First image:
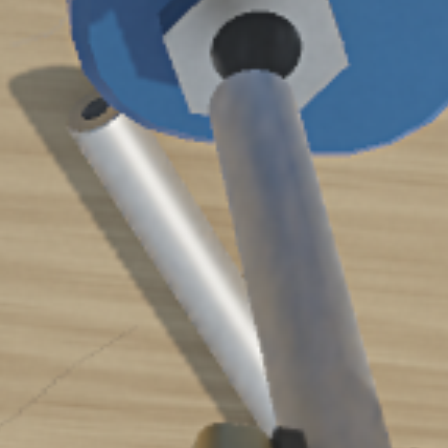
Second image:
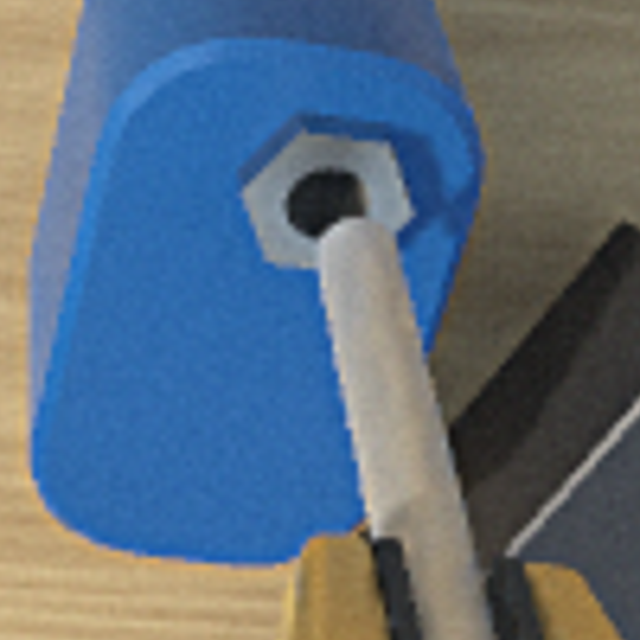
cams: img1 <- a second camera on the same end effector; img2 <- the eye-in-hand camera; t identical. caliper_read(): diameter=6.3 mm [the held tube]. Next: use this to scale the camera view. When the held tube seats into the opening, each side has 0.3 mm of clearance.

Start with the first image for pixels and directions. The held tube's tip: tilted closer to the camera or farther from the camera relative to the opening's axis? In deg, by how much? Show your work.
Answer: Tip at [252, 107]
30 mm back along its center line: [318, 377]
If it were straight, that would be at [318, 377]
The difference has a component of 0.0 px farther from the camera
At about 12.83 px/mm, that's 0.0 / 12.83 = 0.0 mm
Its back end leans asin(0.0 / 30) = 0° that way
=> 0°

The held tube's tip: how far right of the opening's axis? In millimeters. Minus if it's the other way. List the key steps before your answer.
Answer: Tip at [252, 107], opening at [256, 50]
Gap along the axis ≈ 7.3 mm
Pushed straight in, it lands at [239, 53]
Its miss has a component of 17.3 px left
Scale that way ≈ 13.55 px/mm
Offset = 17.3 / 13.55 = 1.3 mm
=> -1.3
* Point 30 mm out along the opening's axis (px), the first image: [320, 300]
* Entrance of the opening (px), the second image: [328, 204]
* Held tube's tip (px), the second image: [355, 252]
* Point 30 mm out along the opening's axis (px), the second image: [379, 437]
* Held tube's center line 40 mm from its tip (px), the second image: [435, 601]
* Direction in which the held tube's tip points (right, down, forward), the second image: [0.00, -0.48, 0.88]
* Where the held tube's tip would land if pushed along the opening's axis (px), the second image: [344, 201]
